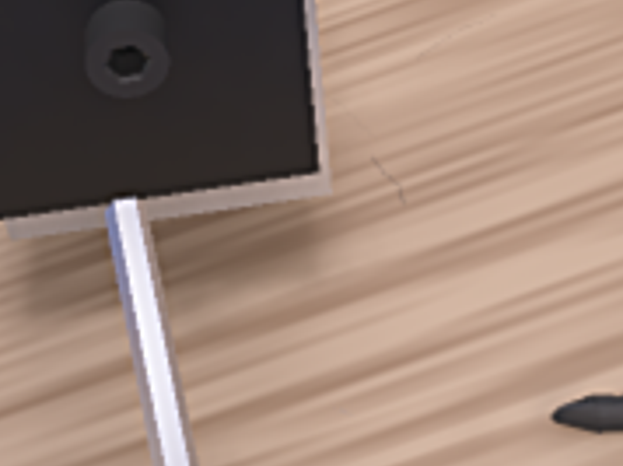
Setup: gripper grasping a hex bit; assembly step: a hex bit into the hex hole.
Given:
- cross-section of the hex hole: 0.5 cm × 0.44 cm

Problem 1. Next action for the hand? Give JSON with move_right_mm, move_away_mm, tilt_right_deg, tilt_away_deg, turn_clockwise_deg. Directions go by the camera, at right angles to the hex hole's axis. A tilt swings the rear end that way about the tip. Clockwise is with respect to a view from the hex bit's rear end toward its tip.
{"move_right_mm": 0.6, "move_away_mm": -0.3, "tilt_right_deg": -9, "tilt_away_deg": -20, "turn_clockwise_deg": -8}
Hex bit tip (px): (124, 206)
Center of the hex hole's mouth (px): (127, 64)
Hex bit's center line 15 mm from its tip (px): (150, 336)
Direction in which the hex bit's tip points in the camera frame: [-0.16, -0.90, 0.40]
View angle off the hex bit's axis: 64°
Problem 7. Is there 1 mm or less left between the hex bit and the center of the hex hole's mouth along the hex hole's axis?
No
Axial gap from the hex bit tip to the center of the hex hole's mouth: 24 mm
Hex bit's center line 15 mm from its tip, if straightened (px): (125, 312)
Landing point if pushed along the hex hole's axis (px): (122, 66)
